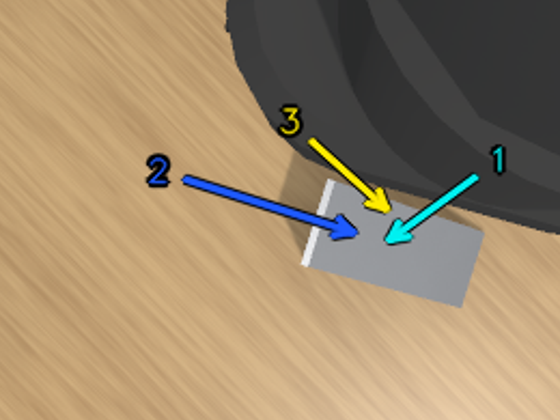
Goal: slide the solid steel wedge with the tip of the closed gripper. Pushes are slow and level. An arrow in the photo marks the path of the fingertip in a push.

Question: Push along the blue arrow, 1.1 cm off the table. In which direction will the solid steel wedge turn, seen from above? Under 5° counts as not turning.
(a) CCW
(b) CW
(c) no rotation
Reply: c
